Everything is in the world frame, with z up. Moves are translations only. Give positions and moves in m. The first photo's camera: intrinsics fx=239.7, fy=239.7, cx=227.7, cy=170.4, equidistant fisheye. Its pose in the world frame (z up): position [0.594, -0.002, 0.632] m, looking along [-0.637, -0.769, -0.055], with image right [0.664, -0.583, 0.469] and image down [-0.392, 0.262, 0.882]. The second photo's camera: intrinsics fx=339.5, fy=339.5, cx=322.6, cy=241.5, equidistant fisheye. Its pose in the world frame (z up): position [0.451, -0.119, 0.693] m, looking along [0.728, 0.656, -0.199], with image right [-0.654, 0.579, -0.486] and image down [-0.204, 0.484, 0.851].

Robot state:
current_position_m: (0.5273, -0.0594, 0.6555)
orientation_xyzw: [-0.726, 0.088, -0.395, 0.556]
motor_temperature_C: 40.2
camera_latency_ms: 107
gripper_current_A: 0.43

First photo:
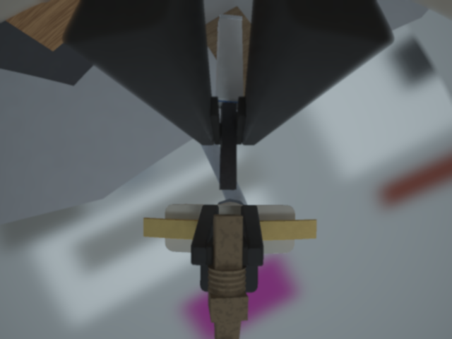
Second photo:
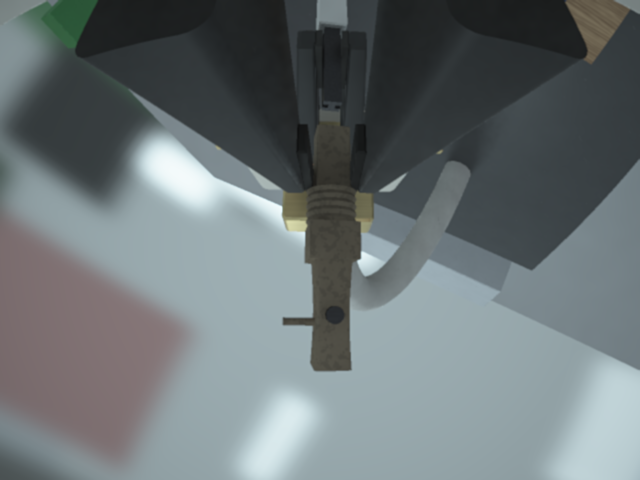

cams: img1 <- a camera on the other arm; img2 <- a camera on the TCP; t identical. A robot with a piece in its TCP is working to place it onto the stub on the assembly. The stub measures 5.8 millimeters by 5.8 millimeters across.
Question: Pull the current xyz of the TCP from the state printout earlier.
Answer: (0.5273, -0.0594, 0.6555)
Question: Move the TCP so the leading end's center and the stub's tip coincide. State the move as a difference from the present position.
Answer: (0.0029, -0.0036, -0.0084)
